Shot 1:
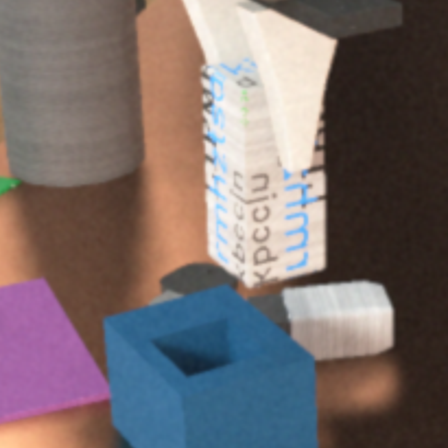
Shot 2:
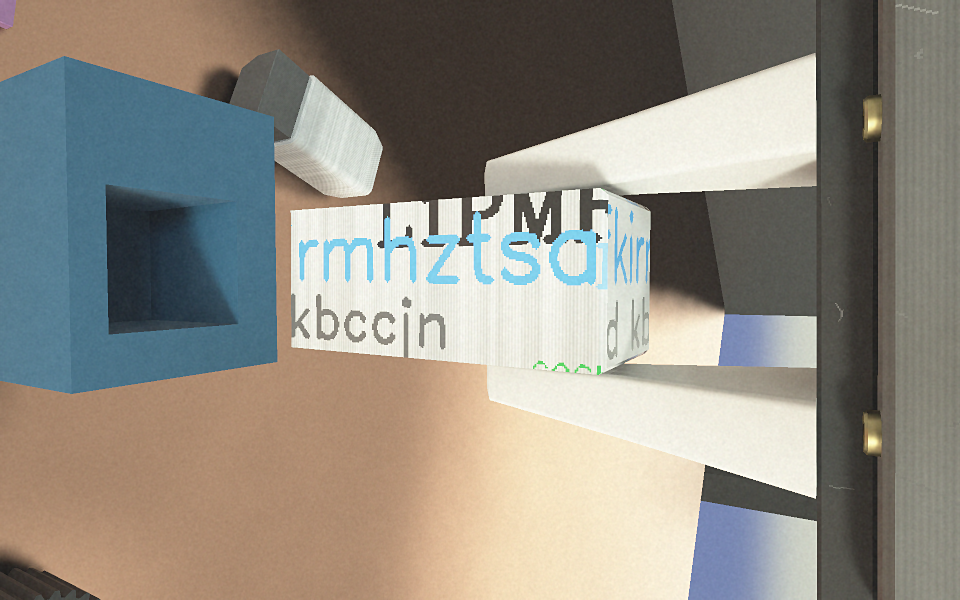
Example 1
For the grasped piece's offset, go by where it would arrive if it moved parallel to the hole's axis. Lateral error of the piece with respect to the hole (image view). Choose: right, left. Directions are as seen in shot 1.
Right

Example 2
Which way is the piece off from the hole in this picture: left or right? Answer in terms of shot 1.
right

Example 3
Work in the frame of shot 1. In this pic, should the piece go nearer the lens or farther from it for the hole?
Nearer
